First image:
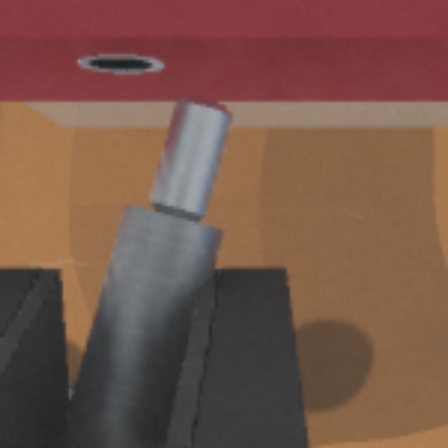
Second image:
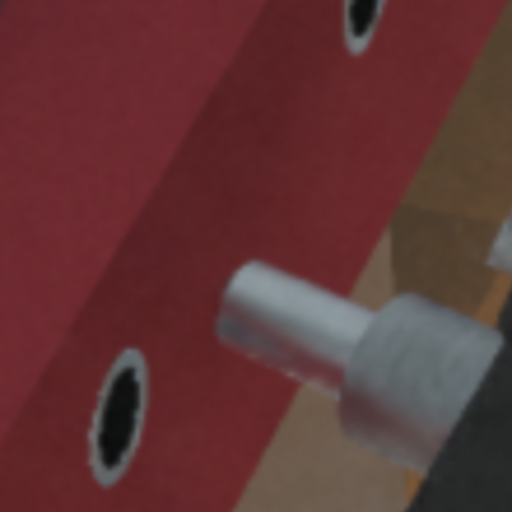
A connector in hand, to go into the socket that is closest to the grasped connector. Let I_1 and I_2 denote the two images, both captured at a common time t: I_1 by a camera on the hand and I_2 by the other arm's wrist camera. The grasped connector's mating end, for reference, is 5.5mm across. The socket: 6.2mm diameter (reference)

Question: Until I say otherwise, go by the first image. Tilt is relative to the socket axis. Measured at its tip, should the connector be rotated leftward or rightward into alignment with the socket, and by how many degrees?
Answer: Leftward, 15°

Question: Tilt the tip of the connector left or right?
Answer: Left

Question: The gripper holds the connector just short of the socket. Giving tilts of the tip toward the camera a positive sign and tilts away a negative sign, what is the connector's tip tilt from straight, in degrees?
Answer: +3°

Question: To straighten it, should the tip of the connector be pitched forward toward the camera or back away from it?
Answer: The tip should be pitched back away from the camera.

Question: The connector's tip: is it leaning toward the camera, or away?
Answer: toward

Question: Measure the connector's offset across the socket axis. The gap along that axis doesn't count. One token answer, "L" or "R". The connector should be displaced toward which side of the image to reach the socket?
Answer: L

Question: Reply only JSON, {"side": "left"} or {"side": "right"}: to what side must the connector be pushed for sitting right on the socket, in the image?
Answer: {"side": "left"}

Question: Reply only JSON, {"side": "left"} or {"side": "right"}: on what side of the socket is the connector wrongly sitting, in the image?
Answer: {"side": "right"}

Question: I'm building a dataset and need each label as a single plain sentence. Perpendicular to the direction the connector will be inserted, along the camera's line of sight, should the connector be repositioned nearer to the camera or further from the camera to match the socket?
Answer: It should be repositioned further from the camera.

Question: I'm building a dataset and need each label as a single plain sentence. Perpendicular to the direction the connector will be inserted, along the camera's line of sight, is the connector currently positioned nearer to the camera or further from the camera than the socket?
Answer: It is positioned nearer to the camera.
